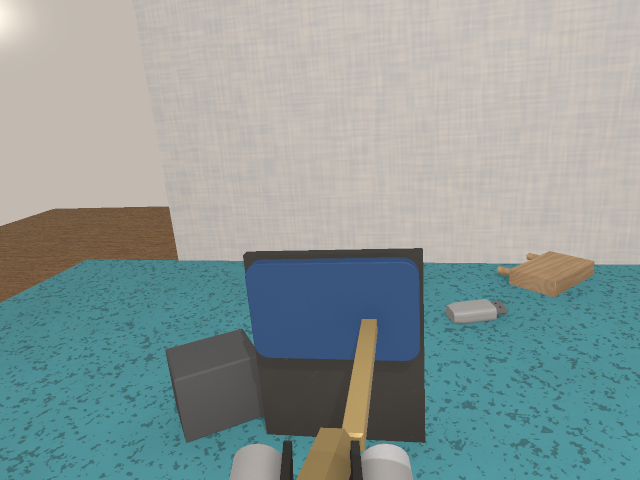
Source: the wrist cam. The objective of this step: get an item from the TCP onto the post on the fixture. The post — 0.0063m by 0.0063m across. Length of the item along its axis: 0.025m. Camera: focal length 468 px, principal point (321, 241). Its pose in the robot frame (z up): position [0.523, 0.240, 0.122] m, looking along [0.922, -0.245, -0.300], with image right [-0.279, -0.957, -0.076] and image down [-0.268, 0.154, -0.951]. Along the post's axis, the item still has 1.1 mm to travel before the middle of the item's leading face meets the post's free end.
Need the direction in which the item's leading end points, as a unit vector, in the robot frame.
[0.85, -0.52, -0.12]

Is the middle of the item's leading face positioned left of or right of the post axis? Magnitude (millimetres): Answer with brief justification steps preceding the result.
Leading end at (335, 446), post at (352, 444)
Gap along the axis ≈ 1.1 mm
Pushed straight on, it lands at (335, 443)
Its miss has a component of 16.7 px left
Scale that way ≈ 3.61 px/mm
Offset = 16.7 / 3.61 = 4.6 mm
So: Left, 4.6 mm

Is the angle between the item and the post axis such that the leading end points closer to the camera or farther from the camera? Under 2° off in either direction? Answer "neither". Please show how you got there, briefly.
If it were straight, the item would be seen about 42° from end-on
It's seen about 37° from end-on
Its rear end leans 42 - 37 = 5° closer to the camera, so its leading end points farther from the camera
So: Farther

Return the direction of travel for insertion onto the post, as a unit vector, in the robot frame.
[0.90, -0.43, 0.00]

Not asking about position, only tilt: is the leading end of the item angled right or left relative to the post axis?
Right

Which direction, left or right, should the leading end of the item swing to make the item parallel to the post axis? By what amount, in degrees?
Left, 7°

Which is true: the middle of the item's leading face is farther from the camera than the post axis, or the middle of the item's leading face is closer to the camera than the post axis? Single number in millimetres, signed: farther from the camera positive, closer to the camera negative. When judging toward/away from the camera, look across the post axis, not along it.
+1.1

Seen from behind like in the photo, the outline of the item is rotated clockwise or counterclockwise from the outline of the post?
counterclockwise

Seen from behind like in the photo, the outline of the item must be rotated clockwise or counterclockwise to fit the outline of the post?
clockwise

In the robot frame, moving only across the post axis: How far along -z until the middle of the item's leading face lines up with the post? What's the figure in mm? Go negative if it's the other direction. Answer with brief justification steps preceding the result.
Move right ≈ 4.6 mm, along [-0.43, -0.88, -0.19]
Move farther from the camera ≈ -1.1 mm, along [0.08, 0.18, -0.98]
z: 4.6 × -0.19 + -1.1 × -0.98 = 0.2 mm
So: -0.2
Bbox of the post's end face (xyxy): [342, 435, 362, 452]
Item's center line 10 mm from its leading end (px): (326, 470)
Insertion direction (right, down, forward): [0.16, -0.31, 0.94]
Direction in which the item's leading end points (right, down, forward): [0.27, -0.19, 0.94]
